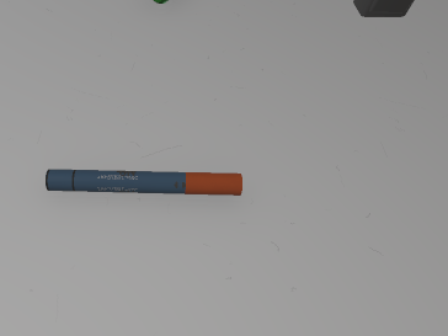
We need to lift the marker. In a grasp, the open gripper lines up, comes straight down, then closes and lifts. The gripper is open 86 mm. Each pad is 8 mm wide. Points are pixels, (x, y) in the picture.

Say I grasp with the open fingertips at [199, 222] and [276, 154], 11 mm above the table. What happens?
A finger catches its edge, and pushes it aside.
